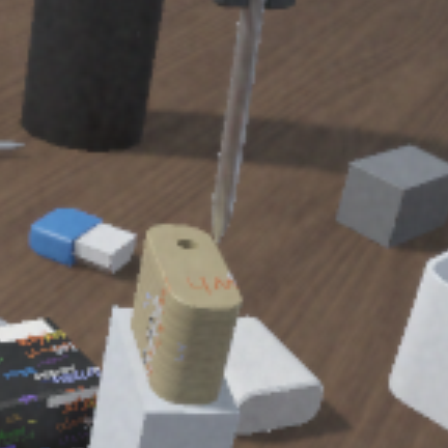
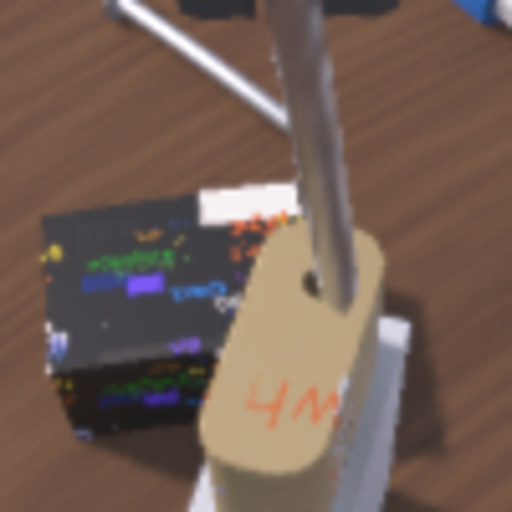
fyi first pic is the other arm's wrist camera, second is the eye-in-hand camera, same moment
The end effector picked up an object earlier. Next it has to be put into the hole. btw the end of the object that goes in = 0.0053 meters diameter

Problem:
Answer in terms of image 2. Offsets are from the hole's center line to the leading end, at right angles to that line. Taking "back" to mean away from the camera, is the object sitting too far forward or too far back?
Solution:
too far forward
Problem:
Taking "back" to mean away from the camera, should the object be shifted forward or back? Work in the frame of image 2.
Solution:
back
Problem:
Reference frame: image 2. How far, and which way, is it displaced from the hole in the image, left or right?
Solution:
3 mm right
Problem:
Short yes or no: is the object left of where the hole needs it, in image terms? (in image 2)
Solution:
No
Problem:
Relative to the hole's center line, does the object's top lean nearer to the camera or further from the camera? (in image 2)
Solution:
nearer
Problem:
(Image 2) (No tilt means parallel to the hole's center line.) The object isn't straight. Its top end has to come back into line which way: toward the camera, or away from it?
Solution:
away
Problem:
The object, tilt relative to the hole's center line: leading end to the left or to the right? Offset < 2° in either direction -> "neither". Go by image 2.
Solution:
right
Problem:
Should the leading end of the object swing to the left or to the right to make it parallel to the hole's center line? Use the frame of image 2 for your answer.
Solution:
left
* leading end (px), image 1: x=216, y=243
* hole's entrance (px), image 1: x=187, y=244
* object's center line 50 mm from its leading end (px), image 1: x=244, y=64
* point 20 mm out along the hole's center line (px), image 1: x=201, y=175
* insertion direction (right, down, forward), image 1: [-0.12, 0.79, 0.60]
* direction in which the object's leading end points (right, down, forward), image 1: [-0.06, 0.74, 0.68]
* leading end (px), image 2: x=343, y=315
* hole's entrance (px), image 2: x=321, y=282
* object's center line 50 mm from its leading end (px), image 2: x=308, y=94
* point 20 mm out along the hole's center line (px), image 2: x=323, y=201
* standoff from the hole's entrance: 5 mm
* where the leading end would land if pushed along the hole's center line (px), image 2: x=342, y=333
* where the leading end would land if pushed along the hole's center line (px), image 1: x=213, y=259
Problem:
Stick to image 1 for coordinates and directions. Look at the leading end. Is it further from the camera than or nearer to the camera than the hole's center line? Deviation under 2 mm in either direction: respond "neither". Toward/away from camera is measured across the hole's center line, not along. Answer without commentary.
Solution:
nearer
